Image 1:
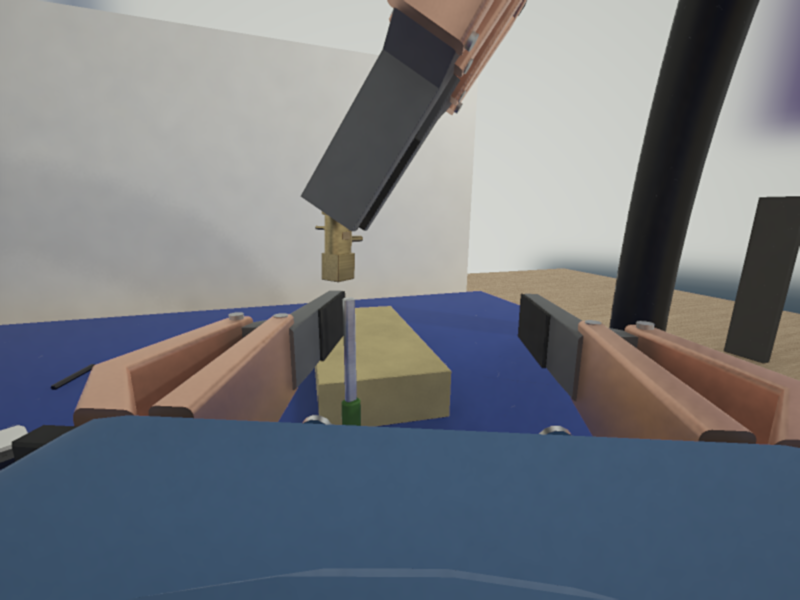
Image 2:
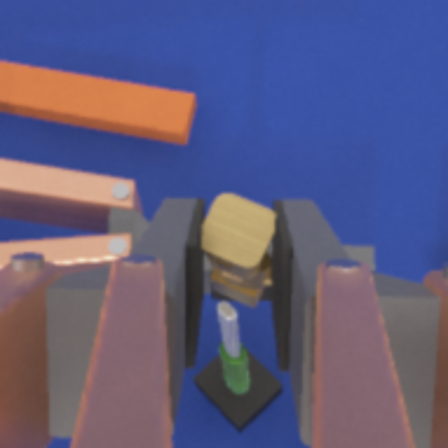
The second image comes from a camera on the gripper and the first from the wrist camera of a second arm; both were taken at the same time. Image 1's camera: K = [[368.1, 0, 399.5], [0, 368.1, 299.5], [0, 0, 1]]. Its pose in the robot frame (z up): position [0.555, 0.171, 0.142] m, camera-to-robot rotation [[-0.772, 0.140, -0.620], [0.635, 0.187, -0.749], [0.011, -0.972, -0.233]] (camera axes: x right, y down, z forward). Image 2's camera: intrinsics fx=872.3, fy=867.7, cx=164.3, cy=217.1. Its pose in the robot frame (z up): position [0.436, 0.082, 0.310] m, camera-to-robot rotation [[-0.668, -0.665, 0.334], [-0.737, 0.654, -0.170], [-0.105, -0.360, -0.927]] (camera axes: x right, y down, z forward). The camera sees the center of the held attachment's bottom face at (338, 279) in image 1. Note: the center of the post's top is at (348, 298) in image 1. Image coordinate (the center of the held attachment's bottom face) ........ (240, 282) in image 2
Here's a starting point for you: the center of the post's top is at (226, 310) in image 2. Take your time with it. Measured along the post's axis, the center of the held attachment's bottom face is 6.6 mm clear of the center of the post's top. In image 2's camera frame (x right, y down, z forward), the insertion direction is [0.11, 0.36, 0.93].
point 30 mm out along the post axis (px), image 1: (347, 219)
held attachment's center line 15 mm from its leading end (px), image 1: (338, 241)
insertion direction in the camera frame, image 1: [-0.01, 0.97, 0.23]
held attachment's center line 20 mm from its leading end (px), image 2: (239, 258)
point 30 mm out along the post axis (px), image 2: (220, 272)
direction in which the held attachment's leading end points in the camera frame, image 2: [0.10, 0.33, 0.94]
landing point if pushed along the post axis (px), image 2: (241, 290)
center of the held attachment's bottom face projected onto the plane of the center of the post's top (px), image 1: (338, 295)

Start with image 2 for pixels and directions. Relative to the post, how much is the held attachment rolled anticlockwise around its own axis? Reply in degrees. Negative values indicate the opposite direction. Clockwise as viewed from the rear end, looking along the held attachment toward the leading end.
21

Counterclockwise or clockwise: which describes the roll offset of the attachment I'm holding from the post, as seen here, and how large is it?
Counterclockwise, 21°.

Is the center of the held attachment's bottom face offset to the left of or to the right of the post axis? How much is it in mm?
right, 4.1 mm

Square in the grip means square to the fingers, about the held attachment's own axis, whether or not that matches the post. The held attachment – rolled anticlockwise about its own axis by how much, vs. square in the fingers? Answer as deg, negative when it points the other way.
-24

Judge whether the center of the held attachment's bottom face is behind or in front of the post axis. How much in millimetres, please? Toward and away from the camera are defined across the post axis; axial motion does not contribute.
behind, 4.4 mm

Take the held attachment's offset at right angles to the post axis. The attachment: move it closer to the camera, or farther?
Closer

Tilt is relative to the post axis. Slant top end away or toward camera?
away

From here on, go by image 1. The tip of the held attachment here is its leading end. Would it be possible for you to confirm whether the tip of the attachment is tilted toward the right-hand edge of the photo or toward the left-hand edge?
It is tilted toward the left-hand edge.

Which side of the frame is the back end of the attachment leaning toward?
Right

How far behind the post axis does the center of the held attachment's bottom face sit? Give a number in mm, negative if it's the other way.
4.6

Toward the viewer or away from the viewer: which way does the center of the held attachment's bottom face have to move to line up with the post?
toward
